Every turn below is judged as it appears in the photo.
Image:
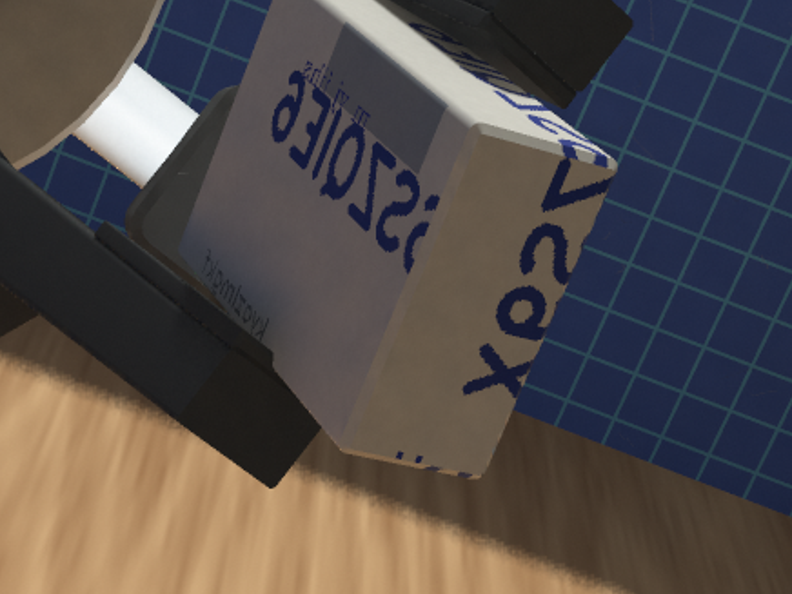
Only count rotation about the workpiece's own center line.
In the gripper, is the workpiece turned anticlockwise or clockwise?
anticlockwise
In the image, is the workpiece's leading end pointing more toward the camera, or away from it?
toward
